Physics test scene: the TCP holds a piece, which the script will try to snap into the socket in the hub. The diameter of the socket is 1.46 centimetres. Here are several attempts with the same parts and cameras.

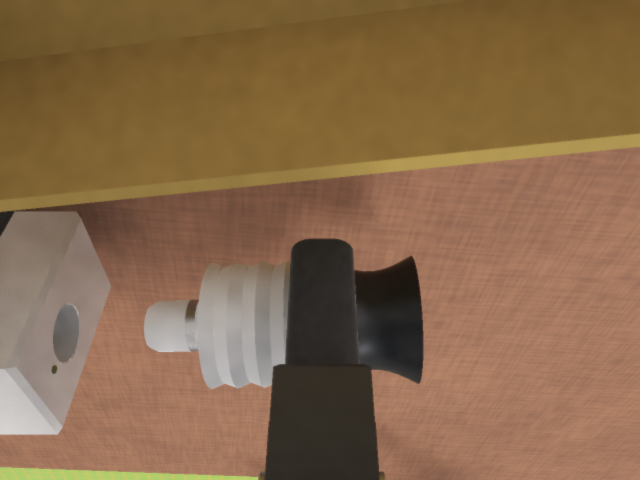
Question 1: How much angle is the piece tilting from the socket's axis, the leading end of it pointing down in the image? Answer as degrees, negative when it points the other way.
1.7
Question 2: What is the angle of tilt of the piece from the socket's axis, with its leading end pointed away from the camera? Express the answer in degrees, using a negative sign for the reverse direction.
2.4
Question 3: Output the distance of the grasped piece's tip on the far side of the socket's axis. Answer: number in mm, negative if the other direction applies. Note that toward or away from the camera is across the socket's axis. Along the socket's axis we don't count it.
-2
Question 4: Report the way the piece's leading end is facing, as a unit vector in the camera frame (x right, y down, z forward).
[-1.00, 0.04, 0.04]

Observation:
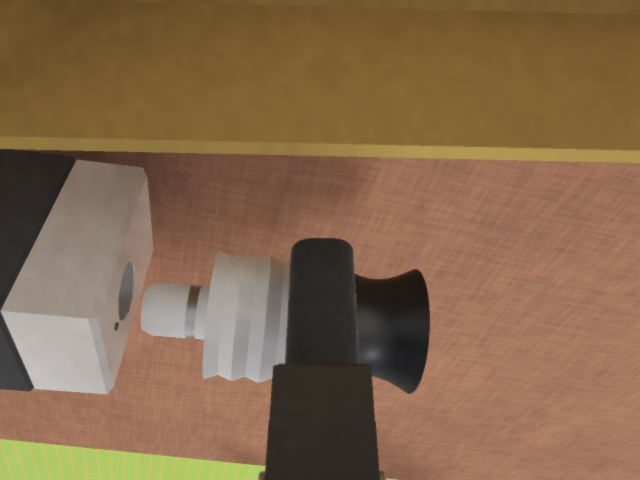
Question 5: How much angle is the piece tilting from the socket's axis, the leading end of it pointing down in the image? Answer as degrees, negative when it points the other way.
0.5
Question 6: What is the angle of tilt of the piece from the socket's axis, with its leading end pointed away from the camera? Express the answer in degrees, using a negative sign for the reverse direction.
0.6
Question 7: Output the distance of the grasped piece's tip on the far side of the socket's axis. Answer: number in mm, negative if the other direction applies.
-2
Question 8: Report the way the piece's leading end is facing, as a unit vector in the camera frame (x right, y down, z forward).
[-0.99, -0.10, -0.11]

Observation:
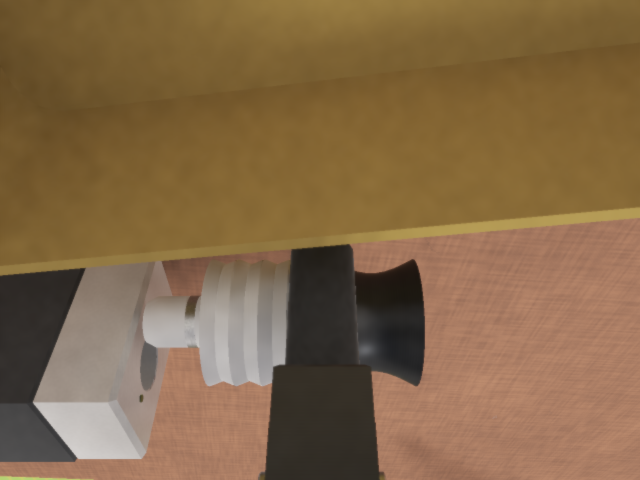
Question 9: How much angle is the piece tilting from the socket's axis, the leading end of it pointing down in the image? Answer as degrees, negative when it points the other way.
0.0
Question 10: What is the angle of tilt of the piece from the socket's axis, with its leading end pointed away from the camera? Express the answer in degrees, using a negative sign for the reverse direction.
0.0
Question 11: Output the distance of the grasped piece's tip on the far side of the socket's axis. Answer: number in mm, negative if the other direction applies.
-12
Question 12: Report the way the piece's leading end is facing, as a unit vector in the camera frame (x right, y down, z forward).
[-1.00, 0.00, 0.00]

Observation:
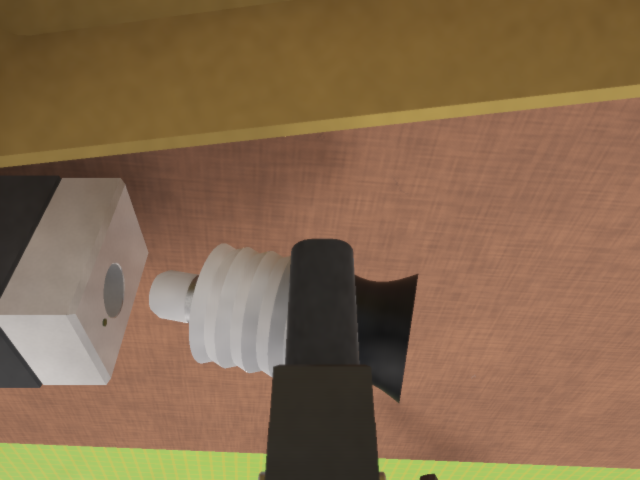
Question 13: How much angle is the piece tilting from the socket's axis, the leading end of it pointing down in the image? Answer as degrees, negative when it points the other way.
-9.4
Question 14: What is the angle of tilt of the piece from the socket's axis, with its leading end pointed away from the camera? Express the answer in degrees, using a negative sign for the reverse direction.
9.3
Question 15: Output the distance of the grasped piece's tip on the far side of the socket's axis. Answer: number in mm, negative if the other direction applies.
-4
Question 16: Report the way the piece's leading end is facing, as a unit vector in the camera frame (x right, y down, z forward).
[-0.97, -0.14, 0.18]

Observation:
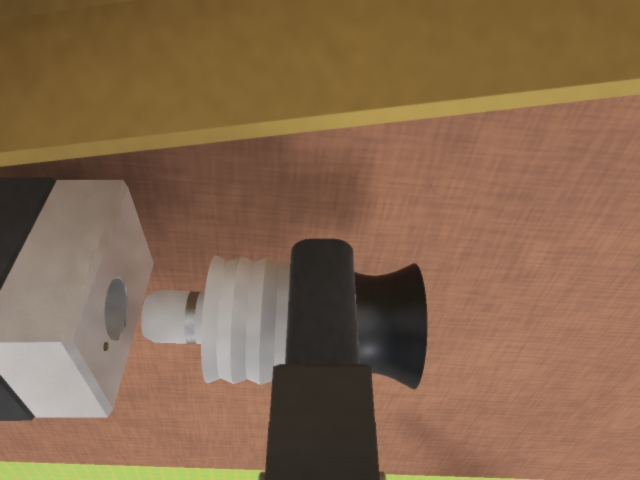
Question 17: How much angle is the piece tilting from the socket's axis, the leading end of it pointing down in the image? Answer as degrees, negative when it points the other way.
-2.3
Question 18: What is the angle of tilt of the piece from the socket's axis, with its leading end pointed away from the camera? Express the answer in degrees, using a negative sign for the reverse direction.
-2.9
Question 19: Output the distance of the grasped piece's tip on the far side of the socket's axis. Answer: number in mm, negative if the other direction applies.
5
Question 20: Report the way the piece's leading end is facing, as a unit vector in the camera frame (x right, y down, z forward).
[-1.00, -0.04, -0.05]

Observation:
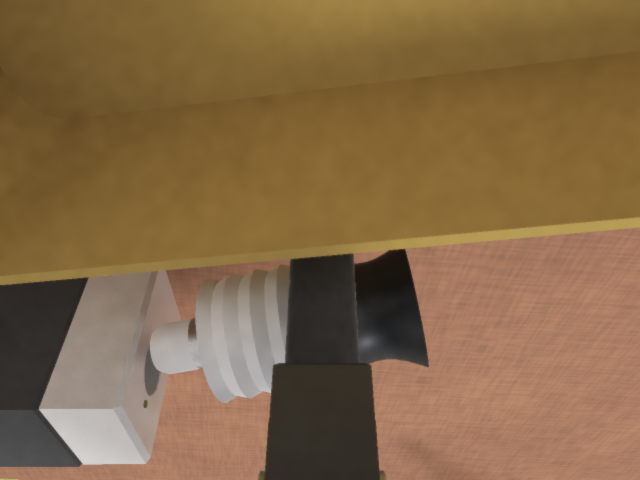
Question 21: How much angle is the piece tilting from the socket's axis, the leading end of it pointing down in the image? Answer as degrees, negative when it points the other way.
9.7
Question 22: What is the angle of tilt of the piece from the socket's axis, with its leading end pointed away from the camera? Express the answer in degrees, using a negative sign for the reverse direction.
7.8
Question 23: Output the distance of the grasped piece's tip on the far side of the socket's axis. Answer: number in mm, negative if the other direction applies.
-9
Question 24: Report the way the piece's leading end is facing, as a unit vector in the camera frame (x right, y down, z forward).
[-0.98, 0.20, 0.09]

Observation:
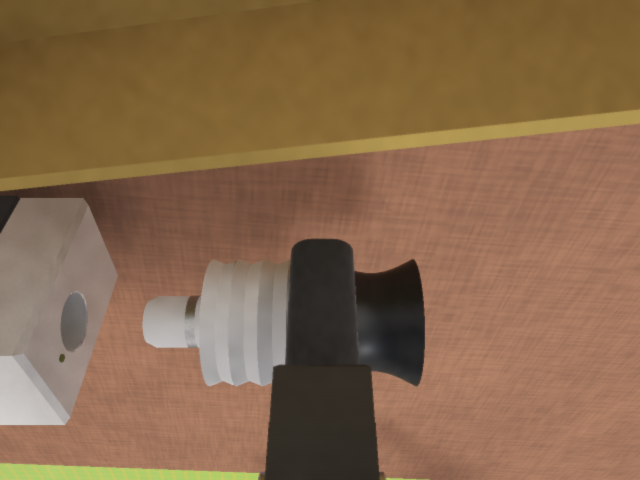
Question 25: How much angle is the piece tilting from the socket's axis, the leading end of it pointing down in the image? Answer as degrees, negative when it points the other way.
0.0
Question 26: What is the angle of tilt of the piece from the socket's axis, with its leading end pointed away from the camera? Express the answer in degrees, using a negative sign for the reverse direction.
0.0
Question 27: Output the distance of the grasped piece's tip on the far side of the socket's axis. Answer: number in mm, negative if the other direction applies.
0
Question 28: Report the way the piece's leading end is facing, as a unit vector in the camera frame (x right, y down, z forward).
[-1.00, 0.00, 0.00]

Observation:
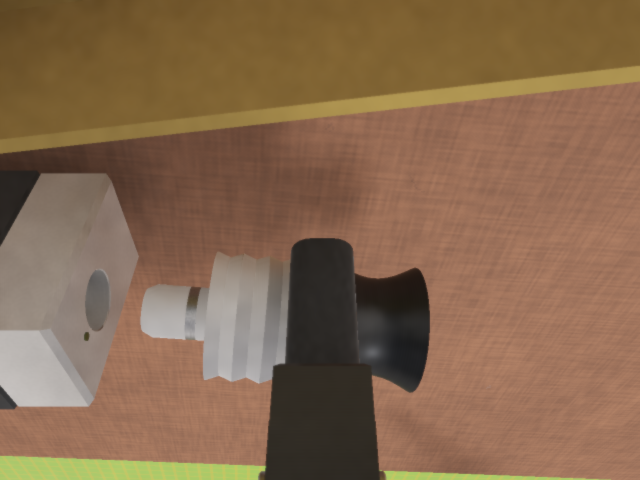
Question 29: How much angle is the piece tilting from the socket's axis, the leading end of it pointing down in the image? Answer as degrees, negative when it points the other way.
-4.2
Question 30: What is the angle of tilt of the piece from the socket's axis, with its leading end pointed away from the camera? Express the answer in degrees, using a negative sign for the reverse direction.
-6.5
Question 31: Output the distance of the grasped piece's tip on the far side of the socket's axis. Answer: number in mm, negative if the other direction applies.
1
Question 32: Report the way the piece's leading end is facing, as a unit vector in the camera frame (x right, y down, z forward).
[-0.99, -0.09, -0.10]
